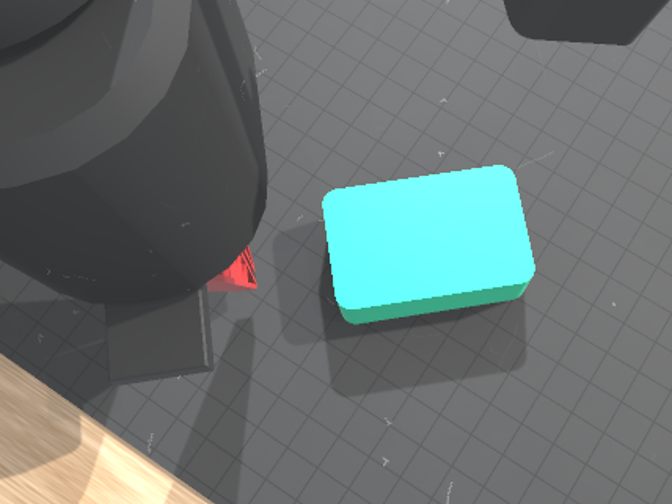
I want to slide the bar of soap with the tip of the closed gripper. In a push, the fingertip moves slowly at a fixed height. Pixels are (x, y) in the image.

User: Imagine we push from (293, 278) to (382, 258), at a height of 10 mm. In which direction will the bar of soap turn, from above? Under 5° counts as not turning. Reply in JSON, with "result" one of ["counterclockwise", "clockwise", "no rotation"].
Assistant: {"result": "no rotation"}
